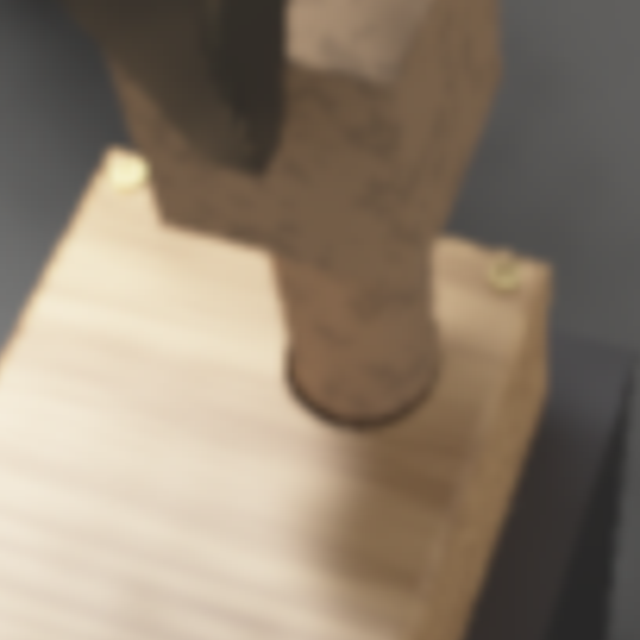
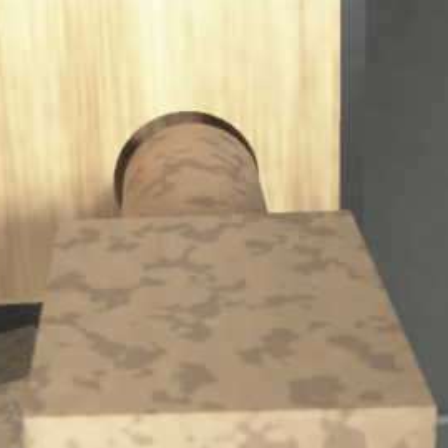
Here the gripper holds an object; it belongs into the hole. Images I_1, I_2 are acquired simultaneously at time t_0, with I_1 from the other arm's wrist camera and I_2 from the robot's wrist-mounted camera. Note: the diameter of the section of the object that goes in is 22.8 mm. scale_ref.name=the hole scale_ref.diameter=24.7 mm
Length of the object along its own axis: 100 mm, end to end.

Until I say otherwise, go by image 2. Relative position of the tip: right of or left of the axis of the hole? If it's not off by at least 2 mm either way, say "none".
none

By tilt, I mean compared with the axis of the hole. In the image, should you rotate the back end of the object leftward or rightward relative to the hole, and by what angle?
Rightward, 2°

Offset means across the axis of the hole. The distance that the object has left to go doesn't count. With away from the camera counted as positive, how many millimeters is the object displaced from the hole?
0.7 mm
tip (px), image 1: (365, 351)
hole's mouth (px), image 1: (361, 360)
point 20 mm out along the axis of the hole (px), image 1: (352, 291)
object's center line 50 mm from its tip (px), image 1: (337, 171)
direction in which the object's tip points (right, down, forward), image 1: [0.01, 0.55, 0.84]
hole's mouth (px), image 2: (186, 180)
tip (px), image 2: (190, 188)
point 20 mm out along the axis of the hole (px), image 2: (195, 226)
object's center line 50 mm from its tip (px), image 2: (205, 326)
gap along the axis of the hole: 2.1 mm
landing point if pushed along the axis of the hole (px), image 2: (190, 183)
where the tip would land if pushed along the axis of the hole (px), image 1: (366, 358)

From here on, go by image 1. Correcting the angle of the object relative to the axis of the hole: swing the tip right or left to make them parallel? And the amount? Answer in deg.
left, 1°

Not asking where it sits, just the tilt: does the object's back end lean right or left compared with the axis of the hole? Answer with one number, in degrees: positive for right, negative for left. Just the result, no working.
-1
